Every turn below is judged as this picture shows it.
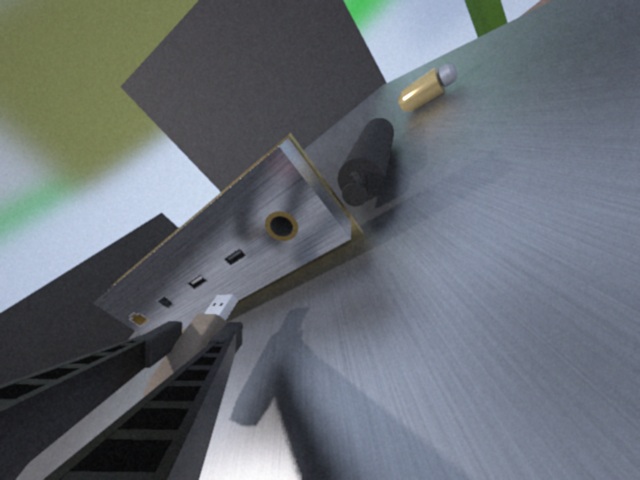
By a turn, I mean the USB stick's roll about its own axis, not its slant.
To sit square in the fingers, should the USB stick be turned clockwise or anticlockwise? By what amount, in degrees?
clockwise, 30 deg
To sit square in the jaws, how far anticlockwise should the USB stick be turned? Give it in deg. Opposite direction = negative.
-30
